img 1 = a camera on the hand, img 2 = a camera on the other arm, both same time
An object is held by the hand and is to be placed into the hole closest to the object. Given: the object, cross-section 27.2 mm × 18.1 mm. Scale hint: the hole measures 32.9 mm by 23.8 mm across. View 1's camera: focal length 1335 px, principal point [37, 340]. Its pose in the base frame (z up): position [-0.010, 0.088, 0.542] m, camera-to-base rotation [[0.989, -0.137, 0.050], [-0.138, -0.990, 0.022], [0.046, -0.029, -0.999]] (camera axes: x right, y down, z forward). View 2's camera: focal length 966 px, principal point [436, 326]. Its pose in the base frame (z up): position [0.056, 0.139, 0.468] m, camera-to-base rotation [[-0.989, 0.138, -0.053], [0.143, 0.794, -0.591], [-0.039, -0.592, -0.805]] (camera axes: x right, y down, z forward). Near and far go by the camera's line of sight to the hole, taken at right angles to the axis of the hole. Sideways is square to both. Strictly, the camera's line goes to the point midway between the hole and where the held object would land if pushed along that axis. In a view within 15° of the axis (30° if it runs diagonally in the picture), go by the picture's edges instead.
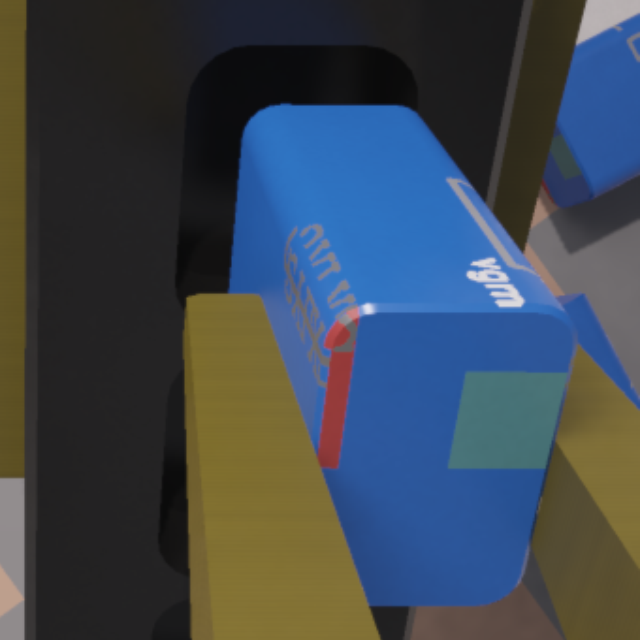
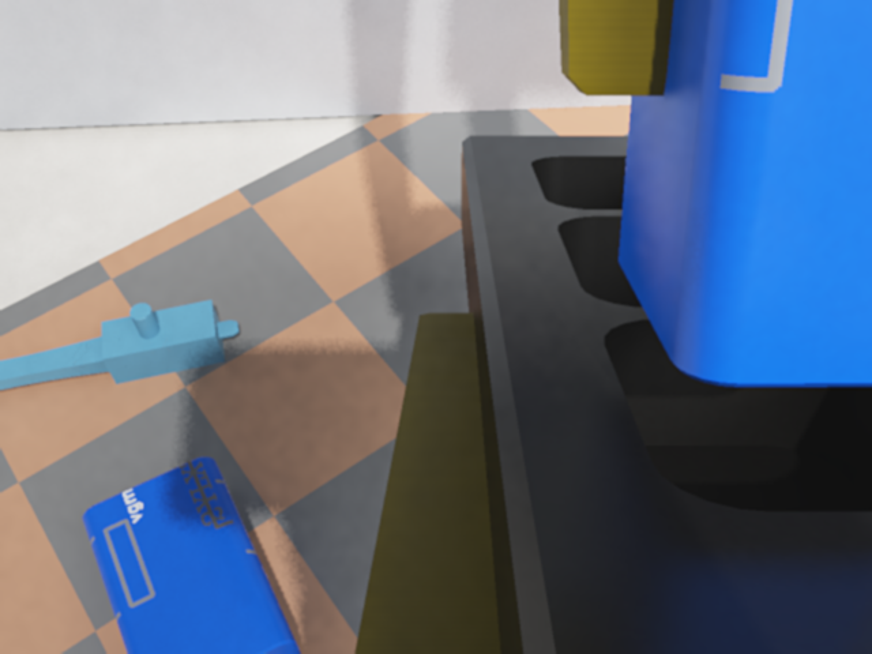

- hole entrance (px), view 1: [292, 196]
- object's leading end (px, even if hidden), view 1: [321, 231]
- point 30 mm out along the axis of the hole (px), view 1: [350, 335]
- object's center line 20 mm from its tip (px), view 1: [364, 324]
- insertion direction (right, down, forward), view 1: [0.00, -0.49, 0.87]
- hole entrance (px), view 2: [775, 396]
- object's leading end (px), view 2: [758, 311]
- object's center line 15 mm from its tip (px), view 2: [785, 115]
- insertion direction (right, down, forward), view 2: [0.00, 0.93, 0.38]
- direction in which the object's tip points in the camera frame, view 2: [0.00, 0.92, 0.39]
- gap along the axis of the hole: 7 mm
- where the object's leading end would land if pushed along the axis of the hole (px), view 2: [747, 391]
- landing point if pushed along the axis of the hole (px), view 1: [309, 204]

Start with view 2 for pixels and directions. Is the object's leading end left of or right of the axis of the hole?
left

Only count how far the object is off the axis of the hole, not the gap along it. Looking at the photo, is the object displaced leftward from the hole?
Yes

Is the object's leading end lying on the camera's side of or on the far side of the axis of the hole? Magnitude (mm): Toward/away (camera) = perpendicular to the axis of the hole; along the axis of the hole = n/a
0 mm

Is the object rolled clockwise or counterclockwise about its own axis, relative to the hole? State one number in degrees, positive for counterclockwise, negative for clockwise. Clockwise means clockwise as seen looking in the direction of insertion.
0.0

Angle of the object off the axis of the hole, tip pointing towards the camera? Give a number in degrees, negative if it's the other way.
-0.5

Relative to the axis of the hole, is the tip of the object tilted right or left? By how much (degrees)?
0.1° left
